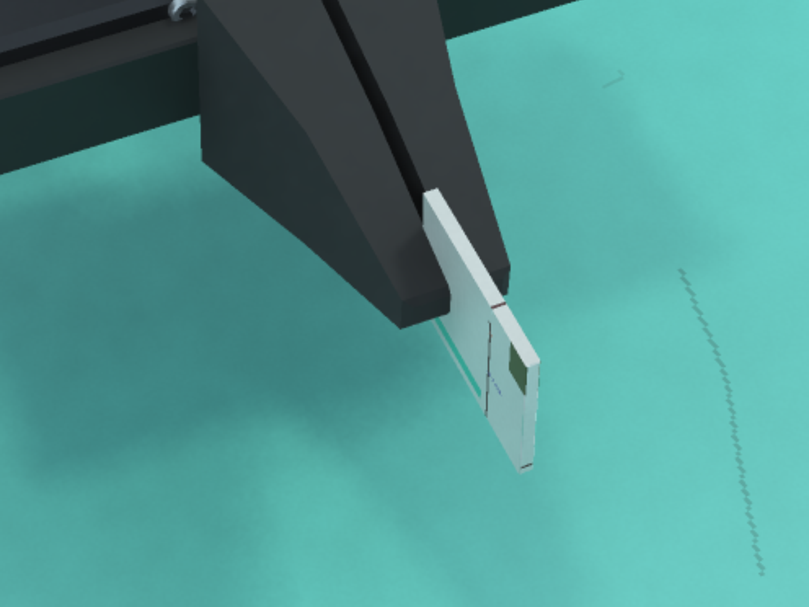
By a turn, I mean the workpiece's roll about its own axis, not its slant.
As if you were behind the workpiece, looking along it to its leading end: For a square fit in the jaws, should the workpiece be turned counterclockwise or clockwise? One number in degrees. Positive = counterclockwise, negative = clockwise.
2
